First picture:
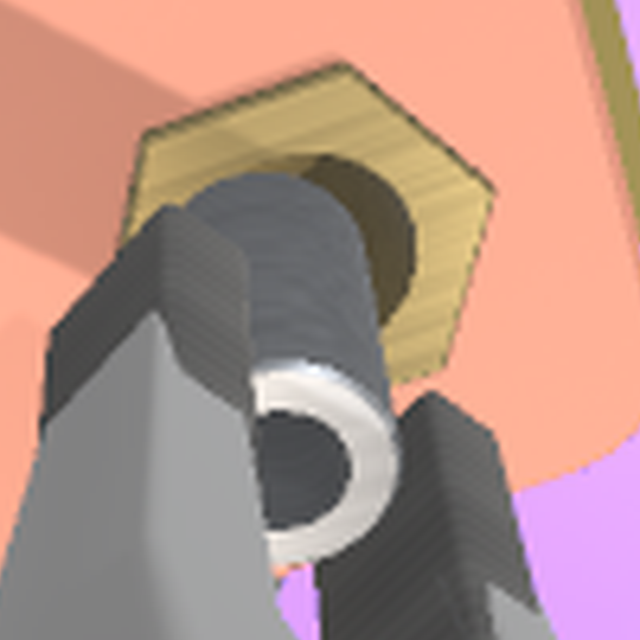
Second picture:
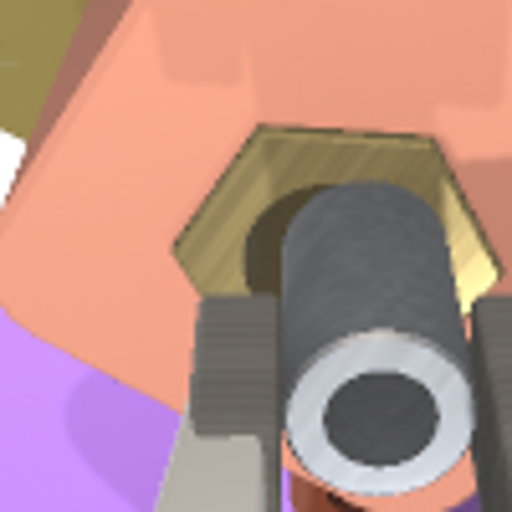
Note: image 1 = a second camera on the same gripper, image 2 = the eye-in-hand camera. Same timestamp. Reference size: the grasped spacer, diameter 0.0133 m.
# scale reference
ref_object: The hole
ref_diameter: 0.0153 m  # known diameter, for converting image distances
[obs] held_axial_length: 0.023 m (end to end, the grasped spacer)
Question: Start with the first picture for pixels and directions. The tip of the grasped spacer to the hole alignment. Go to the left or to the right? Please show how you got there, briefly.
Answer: Leading end at (261,266), hole at (301,261)
Gap along the axis ≈ 0.9 mm
Pushed straight in, it lands at (259,260)
Its miss has a component of 39.5 px to the left
Scale that way ≈ 15.62 px/mm
Offset = 39.5 / 15.62 = 2.5 mm
=> right
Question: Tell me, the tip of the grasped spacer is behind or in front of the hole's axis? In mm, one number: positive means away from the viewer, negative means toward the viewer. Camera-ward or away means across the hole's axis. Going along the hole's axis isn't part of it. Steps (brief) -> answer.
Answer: The first picture: leading end at (261,266), hole at (301,261)
The second picture: leading end at (365,256), hole at (336,265)
Let g be the gap along the axis, d the offset away from the first picture's camera, and s the offset to the right in the first picture
s ≈ -2.5 mm
In the first picture it looks -0.6 mm out along the axis: 0.47 g + 0.88 d + 0.02 s = -0.6
In the second picture it looks -0.9 mm out along the axis: 0.55 g - 0.41 d + 0.73 s = -0.9
Solving: g = 0.9 mm, d = -1.1 mm
=> -1.1
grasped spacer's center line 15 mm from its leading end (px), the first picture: (272,390)
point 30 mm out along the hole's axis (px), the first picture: (399,521)
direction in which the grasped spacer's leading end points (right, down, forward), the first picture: [-0.01, -0.52, 0.85]
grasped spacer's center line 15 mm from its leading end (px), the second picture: (375,354)
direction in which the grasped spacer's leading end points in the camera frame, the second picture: [-0.01, -0.52, 0.85]
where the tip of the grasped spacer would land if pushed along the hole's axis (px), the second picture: (366,250)
